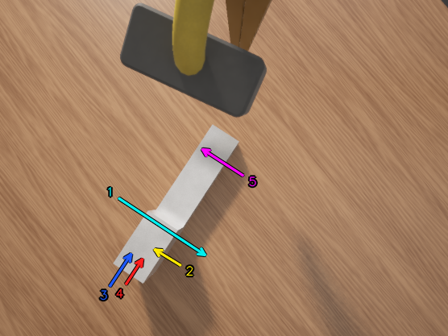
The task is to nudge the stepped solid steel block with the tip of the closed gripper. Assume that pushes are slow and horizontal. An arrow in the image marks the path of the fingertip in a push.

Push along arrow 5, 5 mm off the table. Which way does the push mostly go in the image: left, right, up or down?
left

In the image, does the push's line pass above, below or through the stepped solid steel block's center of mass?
Above it

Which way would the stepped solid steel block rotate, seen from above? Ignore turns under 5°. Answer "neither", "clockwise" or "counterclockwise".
counterclockwise
